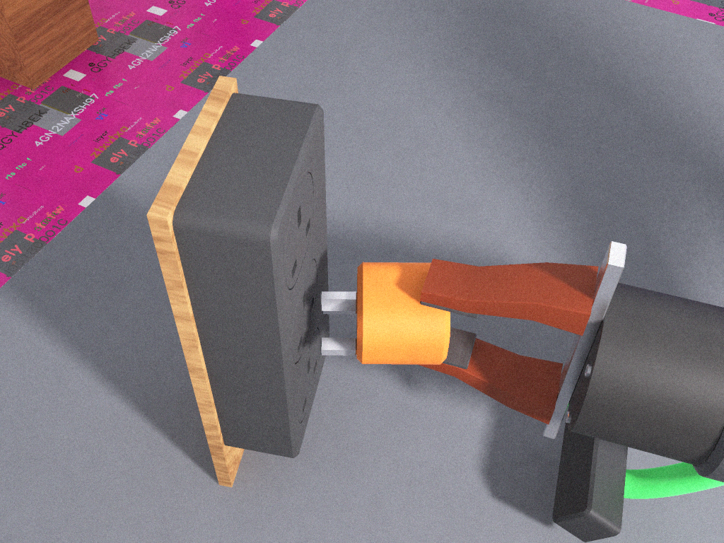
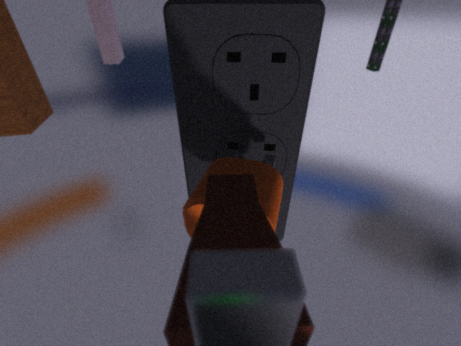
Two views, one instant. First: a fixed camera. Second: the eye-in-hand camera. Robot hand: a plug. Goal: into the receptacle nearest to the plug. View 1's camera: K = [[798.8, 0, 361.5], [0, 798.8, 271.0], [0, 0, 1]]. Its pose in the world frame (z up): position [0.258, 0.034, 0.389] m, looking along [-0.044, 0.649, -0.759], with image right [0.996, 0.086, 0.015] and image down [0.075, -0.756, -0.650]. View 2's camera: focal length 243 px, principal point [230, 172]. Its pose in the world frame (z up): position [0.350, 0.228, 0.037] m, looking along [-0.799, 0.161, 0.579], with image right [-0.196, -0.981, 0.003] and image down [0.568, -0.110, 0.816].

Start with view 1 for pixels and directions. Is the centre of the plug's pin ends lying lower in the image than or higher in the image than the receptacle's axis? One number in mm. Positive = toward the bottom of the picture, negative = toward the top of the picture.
-0.6
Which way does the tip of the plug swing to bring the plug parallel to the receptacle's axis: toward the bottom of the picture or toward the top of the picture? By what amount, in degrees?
up, 9°
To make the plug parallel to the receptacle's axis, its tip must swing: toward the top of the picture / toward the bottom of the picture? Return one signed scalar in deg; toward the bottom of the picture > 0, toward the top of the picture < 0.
-9
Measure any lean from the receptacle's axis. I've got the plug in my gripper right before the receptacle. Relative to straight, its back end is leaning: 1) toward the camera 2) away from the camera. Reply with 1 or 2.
2
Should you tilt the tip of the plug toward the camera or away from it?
away
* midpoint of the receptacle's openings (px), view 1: [305, 311]
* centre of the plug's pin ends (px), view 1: [320, 312]
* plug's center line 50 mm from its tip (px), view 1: [438, 313]
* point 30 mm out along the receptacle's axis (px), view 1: [374, 322]
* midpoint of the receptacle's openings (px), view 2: [250, 159]
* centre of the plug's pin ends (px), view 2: [250, 168]
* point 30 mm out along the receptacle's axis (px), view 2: [249, 190]
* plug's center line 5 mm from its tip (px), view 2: [249, 172]
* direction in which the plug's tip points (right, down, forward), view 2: [0.28, -0.55, 0.78]
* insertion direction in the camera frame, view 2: [0.09, -0.58, 0.81]
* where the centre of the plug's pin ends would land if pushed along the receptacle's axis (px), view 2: [251, 161]
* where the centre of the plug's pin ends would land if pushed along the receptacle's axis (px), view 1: [304, 309]
